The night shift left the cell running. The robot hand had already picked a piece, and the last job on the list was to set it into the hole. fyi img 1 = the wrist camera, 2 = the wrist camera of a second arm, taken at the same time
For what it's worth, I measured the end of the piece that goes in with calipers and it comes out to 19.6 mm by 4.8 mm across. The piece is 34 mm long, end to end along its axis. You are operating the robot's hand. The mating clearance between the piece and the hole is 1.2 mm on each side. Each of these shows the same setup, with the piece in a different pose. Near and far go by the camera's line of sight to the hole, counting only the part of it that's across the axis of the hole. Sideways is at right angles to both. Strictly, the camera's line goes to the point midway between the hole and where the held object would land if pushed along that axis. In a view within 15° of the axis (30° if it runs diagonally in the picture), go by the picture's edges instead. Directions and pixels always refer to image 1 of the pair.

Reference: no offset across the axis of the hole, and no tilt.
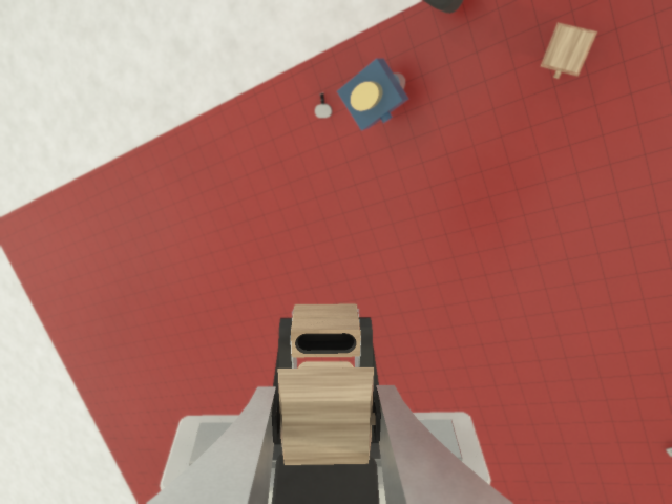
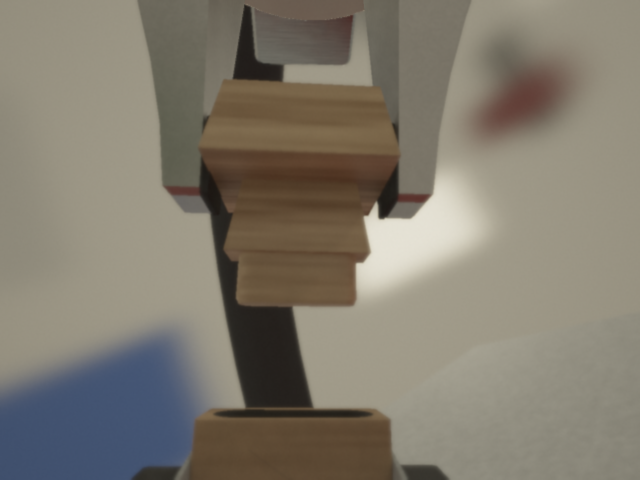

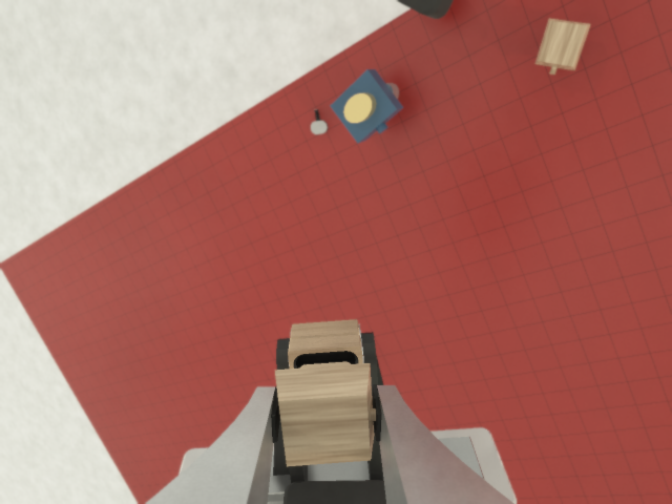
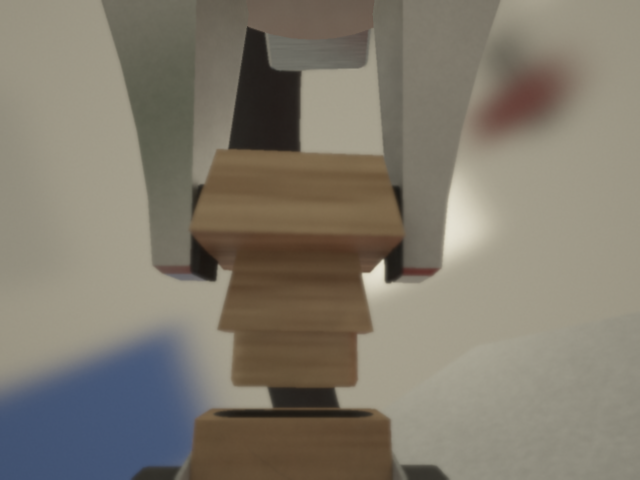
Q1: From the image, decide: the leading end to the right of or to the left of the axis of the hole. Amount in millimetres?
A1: 0.0 mm

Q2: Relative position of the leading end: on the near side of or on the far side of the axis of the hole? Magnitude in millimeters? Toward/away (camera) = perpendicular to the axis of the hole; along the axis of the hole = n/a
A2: 0.1 mm to the near side

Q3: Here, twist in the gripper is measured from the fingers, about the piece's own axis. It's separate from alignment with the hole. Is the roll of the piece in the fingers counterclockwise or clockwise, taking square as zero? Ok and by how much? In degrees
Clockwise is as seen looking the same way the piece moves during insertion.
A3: 4° counterclockwise

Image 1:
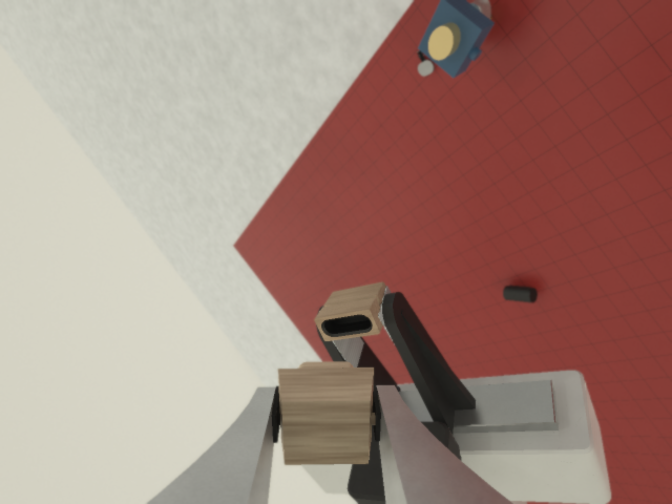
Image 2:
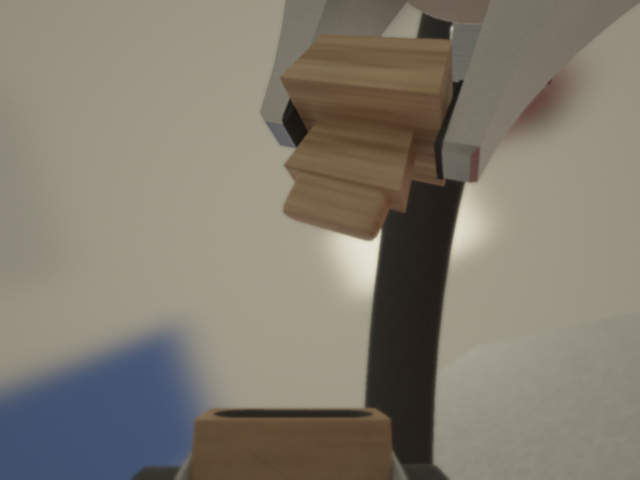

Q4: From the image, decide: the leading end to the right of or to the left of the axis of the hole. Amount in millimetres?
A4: 0.9 mm right

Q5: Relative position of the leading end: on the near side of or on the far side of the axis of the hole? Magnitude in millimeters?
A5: 5.8 mm to the near side

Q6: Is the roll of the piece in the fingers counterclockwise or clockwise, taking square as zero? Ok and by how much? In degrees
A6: 0°

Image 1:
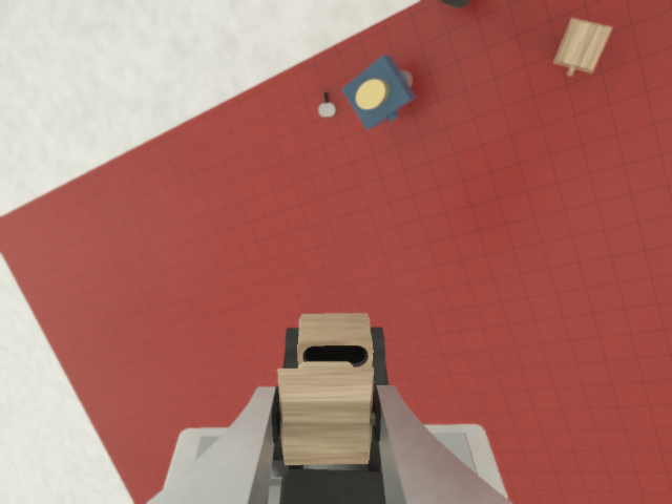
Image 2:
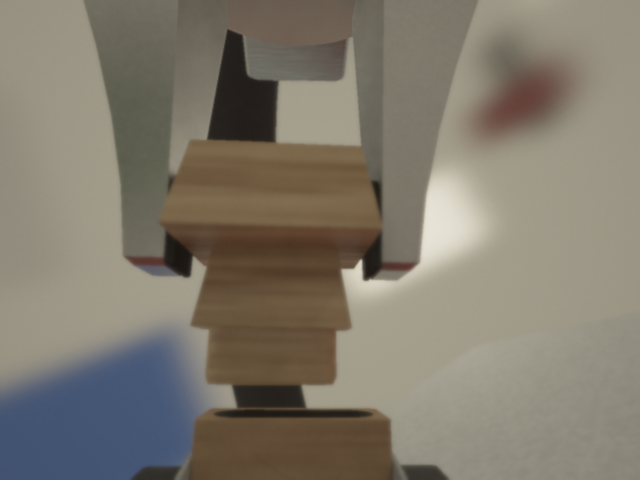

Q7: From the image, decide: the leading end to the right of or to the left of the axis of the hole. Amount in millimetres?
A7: 3.6 mm left

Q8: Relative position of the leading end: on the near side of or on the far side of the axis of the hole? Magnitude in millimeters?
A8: 1.6 mm to the far side

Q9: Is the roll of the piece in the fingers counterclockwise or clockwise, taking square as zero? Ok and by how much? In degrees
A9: 0°

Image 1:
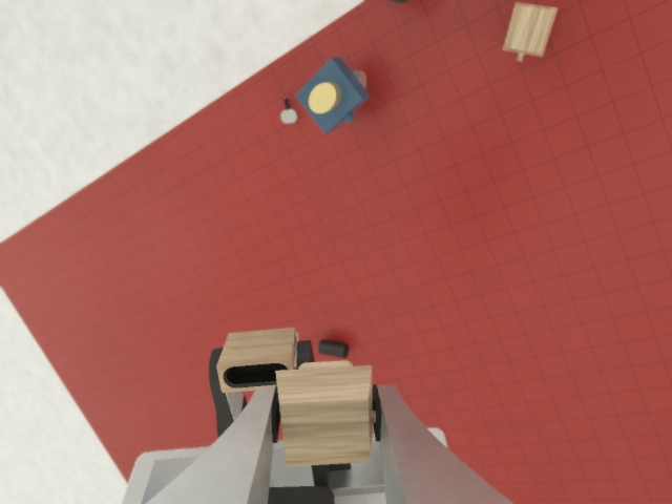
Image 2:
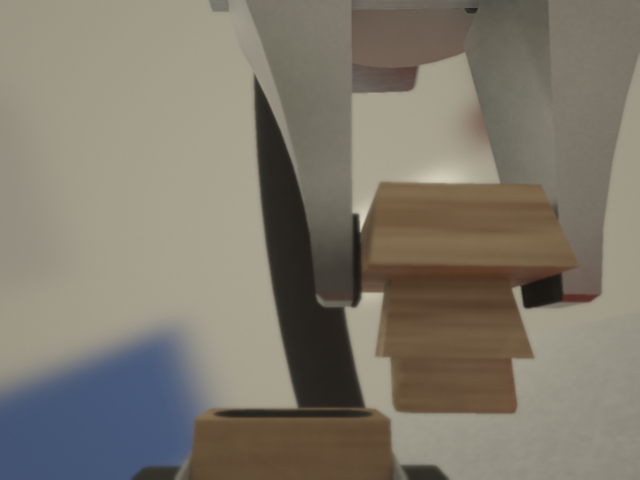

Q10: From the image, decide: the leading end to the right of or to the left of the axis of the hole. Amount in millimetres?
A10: 24.2 mm right

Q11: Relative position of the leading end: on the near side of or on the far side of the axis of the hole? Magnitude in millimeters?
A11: 6.5 mm to the near side

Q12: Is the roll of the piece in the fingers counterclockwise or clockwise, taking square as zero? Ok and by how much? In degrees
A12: 3° counterclockwise
